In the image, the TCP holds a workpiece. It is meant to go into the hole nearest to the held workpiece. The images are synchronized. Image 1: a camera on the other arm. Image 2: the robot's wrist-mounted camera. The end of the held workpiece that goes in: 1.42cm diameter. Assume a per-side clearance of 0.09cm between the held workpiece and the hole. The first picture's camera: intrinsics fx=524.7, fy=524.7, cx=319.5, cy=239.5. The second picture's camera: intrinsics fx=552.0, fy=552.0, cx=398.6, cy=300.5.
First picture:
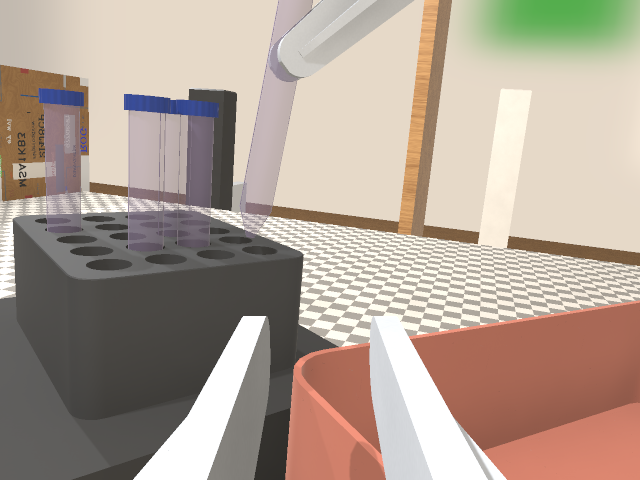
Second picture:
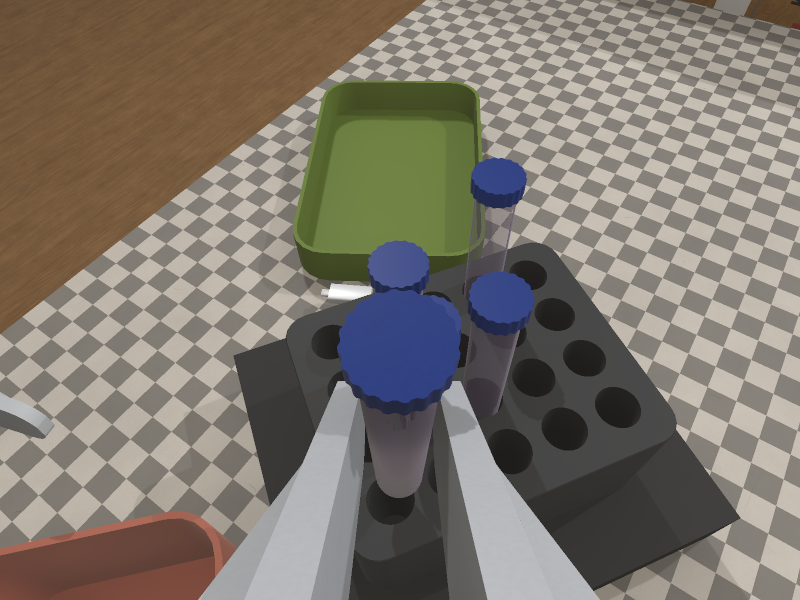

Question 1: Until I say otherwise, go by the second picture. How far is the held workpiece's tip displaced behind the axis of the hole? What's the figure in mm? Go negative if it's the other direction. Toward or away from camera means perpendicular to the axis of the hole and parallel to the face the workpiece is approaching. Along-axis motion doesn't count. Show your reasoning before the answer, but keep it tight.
The second picture: bottom at (399, 480), hole at (390, 499)
The first picture: bottom at (250, 236), hole at (260, 250)
Let g be the gap along the axis, d the offset away from the second picture's camera, and s the offset to the right in the second picture
s ≈ 3.4 mm
In the second picture it looks 5.1 mm out along the axis: 0.28 g + 0.96 d - 0.03 s = 5.1
In the first picture it looks 5.7 mm out along the axis: 0.97 g - 0.07 d + 0.22 s = 5.7
Solving: g = 5.4 mm, d = 3.8 mm
=> 3.8
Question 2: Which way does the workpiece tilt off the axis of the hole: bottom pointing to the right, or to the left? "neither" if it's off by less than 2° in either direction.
neither
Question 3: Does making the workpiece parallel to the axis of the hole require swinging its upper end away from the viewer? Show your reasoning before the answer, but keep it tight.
Bottom at (399, 480)
50 mm back along its center line: (399, 444)
If it were straight, that would be at (393, 416)
The difference has a component of 27.7 px toward the viewer
At about 3.87 px/mm, that's 27.7 / 3.87 = 7.2 mm
Its upper end leans asin(7.2 / 50) = 8° that way, so its bottom points away from the viewer
=> Yes
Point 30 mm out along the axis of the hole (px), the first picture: (264, 182)
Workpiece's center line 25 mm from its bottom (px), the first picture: (260, 181)
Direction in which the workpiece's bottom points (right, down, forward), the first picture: [-0.21, 0.97, 0.14]
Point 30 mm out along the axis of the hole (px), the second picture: (386, 467)
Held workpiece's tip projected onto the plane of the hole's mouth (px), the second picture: (399, 486)
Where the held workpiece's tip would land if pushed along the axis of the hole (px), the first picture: (249, 248)
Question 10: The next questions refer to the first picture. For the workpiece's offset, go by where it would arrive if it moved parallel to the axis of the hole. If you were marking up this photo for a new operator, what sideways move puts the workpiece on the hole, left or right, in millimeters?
Right, 4.7 mm
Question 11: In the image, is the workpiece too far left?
Yes
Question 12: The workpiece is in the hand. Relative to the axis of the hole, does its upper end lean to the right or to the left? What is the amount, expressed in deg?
Right, 8°
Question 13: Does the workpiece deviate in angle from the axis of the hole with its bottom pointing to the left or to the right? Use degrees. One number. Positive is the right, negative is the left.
-8
